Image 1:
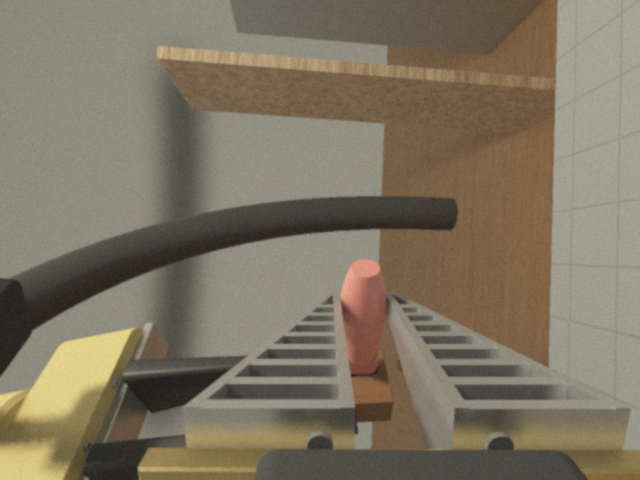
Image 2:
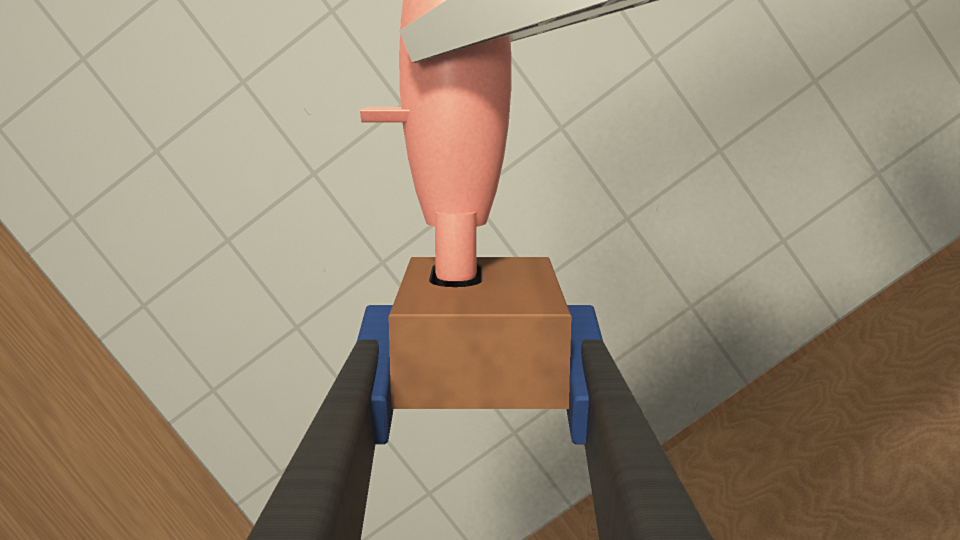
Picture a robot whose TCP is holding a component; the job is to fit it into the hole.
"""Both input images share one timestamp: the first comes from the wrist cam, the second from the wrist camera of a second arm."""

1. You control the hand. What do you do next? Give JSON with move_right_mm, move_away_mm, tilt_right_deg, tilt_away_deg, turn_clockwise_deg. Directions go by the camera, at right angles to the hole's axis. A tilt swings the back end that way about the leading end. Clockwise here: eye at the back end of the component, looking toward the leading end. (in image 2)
{"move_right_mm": 0.0, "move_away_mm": -0.6, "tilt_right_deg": 0, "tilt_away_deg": 0, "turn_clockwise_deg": 0}

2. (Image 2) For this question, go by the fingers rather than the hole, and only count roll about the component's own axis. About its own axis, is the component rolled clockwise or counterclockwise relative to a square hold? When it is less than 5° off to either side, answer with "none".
none
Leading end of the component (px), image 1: (358, 367)
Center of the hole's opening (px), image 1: (357, 368)
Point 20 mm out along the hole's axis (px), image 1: (359, 341)
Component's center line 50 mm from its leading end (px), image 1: (363, 292)
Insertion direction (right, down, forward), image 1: [0.01, 0.82, 0.57]
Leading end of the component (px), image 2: (456, 269)
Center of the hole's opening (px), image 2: (456, 273)
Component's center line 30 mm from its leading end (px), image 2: (455, 110)
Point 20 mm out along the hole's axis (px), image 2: (455, 168)
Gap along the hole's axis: 0.6 mm
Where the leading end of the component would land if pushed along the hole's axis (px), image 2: (456, 272)
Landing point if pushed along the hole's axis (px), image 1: (358, 368)
